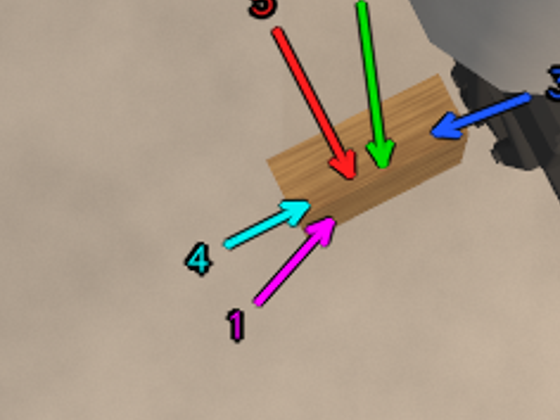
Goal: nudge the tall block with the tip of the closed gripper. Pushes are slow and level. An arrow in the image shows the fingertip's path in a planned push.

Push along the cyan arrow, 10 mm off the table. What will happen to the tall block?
It slides along with almost no turn.
